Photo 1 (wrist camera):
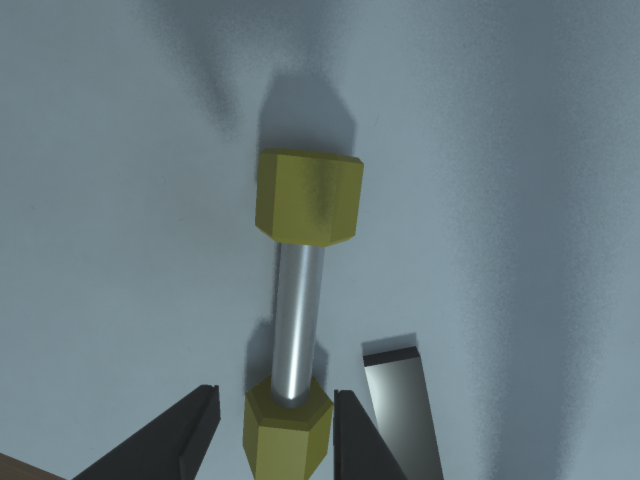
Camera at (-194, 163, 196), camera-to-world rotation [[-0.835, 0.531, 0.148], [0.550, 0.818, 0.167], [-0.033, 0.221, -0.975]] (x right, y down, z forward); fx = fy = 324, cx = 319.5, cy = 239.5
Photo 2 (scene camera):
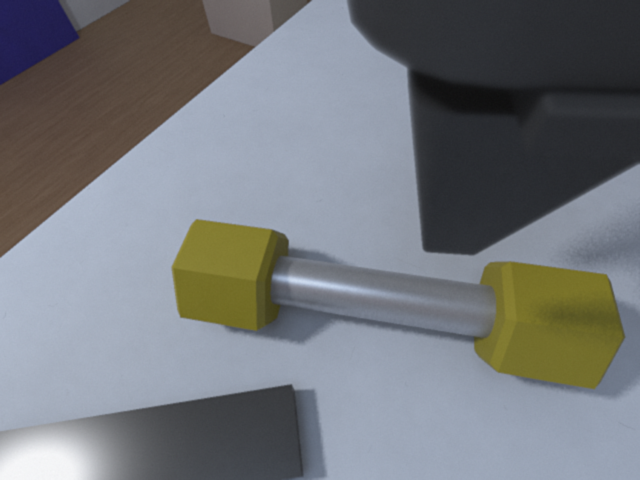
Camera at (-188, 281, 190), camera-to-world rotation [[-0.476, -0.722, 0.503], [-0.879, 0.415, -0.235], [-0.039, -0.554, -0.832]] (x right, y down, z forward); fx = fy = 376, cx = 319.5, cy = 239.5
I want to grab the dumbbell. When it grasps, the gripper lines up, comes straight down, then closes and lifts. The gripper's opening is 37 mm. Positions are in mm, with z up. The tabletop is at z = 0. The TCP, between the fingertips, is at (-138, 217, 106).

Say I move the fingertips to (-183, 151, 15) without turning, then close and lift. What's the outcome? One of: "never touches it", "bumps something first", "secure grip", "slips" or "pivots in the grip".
bumps something first
